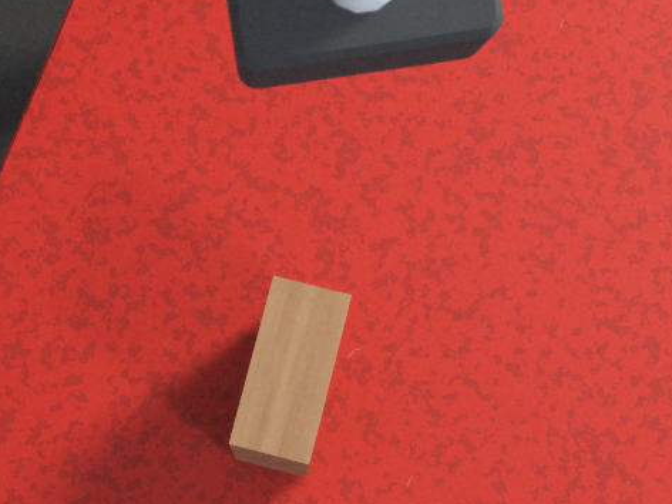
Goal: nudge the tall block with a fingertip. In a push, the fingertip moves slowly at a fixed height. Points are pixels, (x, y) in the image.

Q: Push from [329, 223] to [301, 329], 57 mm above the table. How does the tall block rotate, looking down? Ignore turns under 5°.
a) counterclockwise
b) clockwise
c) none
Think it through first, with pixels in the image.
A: In the image, it goes mostly down.
The center of mass is at [290, 381]. Projected to the push's height, it's at [290, 371].
The push's line passes through the center of mass.
Pushing down, through the center of mass, slides it with almost no turn.
Answer: c
